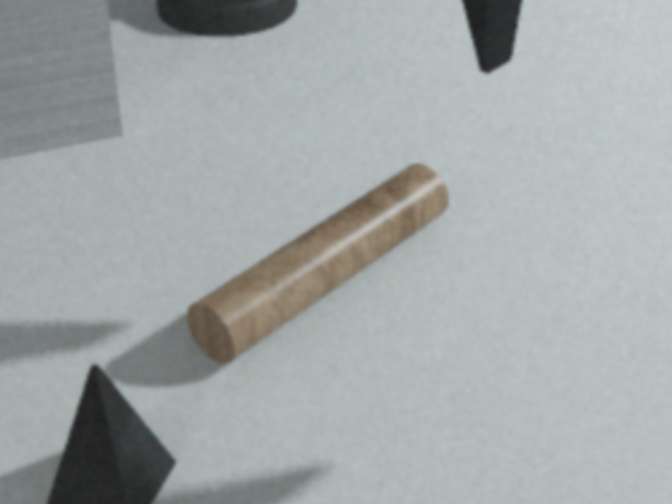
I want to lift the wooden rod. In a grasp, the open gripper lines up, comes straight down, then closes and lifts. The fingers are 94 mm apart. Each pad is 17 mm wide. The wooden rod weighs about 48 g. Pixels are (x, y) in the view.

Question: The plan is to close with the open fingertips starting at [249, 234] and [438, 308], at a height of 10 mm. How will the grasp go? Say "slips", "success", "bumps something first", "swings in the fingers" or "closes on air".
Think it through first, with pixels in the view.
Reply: Way in: clear.
The fingers overlap it by 17 mm from their tips.
Width at the pads: 28 mm
Once gripped, the pads press on it about 5° from head-on.
Weight: about 48 g
Center of mass: [326, 256], 1 mm horizontally from the middle of where it's gripped
The pads can hold that.
Answer: success
